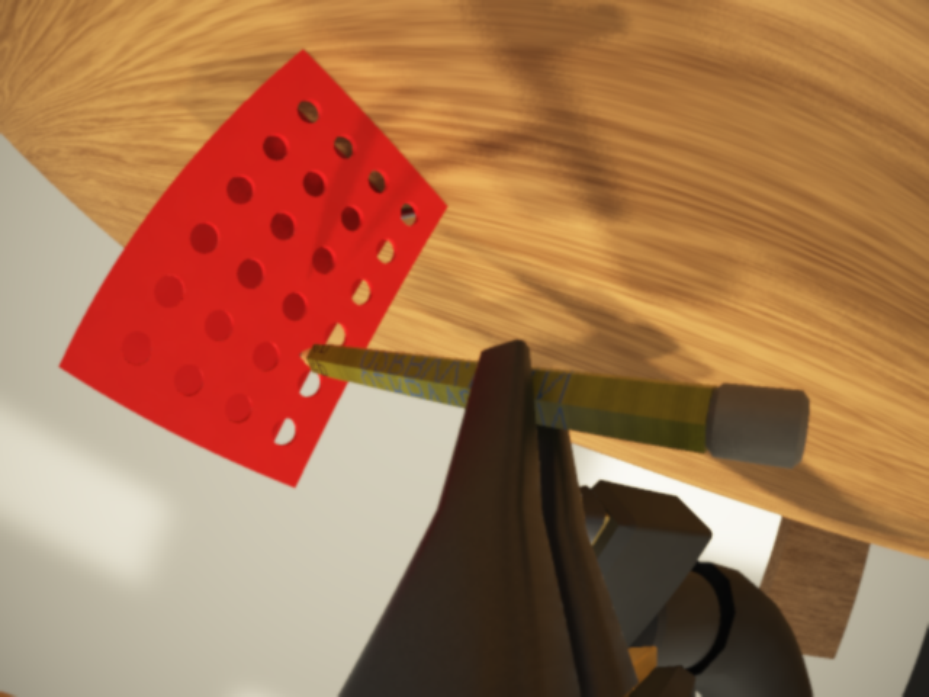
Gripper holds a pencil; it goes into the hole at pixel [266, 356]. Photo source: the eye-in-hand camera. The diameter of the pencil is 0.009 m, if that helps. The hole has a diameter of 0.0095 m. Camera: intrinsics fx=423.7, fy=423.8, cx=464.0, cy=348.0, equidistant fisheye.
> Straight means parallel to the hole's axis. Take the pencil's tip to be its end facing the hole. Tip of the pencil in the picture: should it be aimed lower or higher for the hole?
higher
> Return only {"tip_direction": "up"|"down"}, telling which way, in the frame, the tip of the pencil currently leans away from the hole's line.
{"tip_direction": "down"}
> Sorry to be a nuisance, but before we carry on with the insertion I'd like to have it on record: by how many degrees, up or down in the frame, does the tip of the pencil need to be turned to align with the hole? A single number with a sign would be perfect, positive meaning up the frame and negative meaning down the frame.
+2°
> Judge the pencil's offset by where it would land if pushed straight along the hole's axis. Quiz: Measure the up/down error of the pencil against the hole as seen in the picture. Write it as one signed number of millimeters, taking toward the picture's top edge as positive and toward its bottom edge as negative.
+3.8 mm
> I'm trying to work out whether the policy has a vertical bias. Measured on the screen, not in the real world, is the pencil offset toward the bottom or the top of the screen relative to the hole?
Top
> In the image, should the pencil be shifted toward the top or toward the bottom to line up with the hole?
Toward the bottom
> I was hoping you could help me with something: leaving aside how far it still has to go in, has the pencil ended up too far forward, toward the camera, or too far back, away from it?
back
